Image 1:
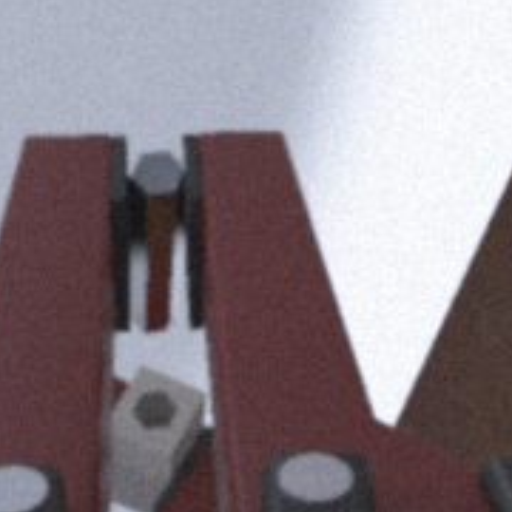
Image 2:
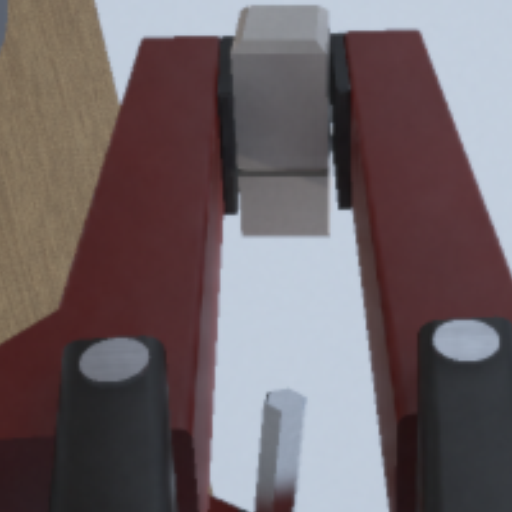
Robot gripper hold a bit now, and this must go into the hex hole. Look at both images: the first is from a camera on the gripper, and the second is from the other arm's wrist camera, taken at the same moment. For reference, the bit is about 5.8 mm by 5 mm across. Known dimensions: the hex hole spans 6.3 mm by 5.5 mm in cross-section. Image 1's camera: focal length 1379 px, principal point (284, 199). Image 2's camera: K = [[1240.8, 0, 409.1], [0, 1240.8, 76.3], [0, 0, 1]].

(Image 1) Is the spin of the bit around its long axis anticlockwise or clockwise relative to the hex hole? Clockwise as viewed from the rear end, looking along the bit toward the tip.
anticlockwise

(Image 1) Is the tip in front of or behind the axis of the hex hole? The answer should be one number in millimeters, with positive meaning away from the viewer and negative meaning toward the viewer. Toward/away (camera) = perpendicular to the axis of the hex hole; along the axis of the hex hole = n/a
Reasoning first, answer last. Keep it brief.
Image 1: tip at (153, 313), hex hole at (155, 409)
Image 2: tip at (285, 399), hex hole at (288, 209)
Let g be the gap along the axis, d the offset away from image 1's camera, and s the offset to the right in image 1
s ≈ 0.2 mm
In image 1 it looks 11.1 mm out along the axis: 0.47 g + 0.88 d = 11.1
In image 2 it looks 23.4 mm out along the axis: 0.83 g - 0.47 d - 0.31 s = 23.4
Solving: g = 27.2 mm, d = -1.9 mm
Answer: -1.9

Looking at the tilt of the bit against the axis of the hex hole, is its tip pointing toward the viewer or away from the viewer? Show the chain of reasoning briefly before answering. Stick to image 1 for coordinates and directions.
Tip at (153, 313)
30 mm back along its center line: (157, 195)
If it were straight, that would be at (148, 152)
The difference has a component of 40.2 px toward the viewer
At about 8.06 px/mm, that's 40.2 / 8.06 = 5.0 mm
Its rear end leans asin(5.0 / 30) = 10° that way, so its tip points away from the viewer
Answer: away
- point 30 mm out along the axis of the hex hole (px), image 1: (151, 286)
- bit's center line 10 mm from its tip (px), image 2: (279, 465)
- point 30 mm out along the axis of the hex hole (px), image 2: (295, 406)
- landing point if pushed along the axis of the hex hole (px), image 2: (277, 218)
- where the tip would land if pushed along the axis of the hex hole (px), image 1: (157, 423)

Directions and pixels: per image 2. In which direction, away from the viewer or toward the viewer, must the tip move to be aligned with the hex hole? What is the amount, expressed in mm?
1.5 mm away

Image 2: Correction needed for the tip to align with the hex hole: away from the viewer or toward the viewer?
away
